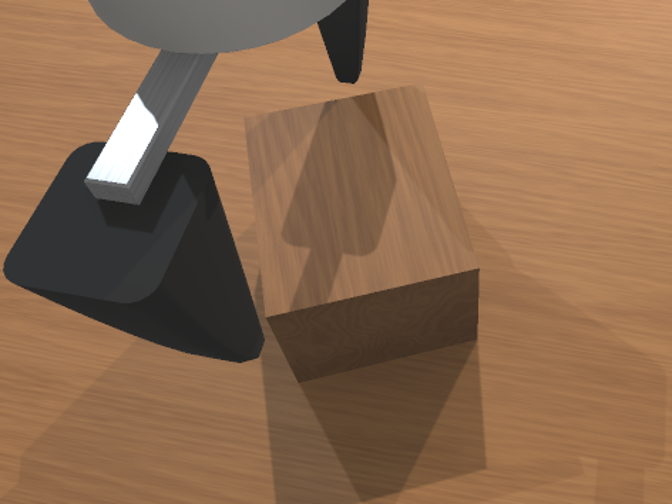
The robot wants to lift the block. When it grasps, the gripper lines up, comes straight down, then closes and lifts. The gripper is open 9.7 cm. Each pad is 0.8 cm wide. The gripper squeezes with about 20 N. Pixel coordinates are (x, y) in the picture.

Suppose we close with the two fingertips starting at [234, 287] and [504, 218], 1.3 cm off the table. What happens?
It's held firmly, and lifts cleanly.
